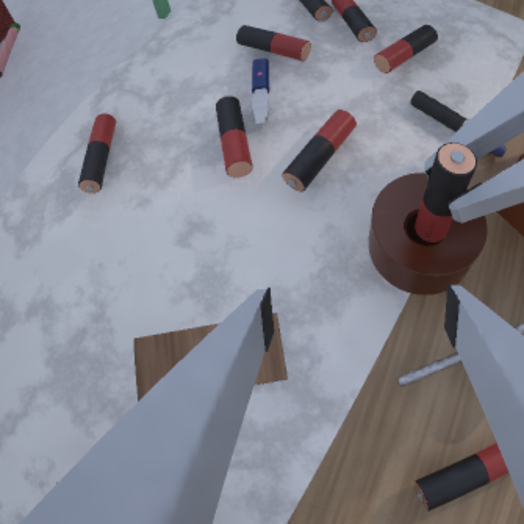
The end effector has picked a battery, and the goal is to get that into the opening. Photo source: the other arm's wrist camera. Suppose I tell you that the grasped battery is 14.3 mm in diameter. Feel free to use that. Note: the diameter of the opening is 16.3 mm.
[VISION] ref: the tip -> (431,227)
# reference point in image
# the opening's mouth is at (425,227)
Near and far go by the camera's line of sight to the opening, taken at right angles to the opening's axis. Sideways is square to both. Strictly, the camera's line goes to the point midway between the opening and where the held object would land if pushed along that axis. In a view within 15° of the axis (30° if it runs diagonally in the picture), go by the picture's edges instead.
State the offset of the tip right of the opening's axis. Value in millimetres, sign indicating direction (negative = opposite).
2.6
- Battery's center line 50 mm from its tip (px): (457,158)
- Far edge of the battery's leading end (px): (436,214)
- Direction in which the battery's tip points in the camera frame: [-0.01, 0.34, 0.94]
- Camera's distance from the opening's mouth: 19.1 cm
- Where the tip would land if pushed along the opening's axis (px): (431,228)
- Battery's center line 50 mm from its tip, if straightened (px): (458,158)
